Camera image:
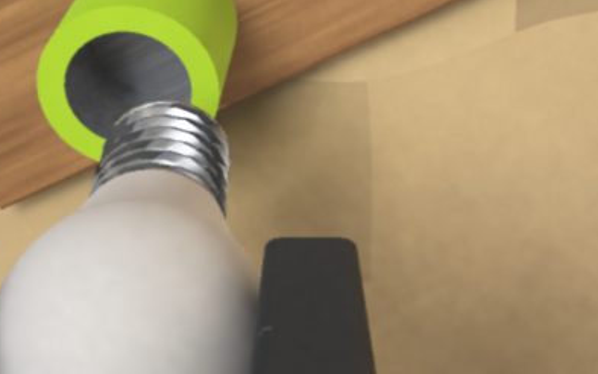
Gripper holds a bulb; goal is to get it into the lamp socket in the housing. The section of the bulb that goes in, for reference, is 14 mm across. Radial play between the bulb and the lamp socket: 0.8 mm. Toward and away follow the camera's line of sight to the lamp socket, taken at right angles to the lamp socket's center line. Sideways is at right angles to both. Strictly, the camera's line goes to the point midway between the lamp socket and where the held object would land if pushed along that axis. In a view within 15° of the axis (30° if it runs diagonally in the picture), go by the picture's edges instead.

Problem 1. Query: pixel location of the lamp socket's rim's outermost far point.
[109, 140]
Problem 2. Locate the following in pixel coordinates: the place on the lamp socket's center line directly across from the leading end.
[101, 151]
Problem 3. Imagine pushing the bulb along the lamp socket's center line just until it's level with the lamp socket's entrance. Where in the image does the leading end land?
[188, 89]
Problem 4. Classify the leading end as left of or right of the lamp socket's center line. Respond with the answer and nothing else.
right
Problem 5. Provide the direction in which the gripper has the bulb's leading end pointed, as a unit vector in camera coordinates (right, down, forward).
[-0.07, -0.34, 0.94]
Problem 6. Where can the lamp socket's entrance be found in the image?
[128, 89]
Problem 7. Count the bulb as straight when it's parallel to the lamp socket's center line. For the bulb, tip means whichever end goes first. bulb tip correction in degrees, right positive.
4
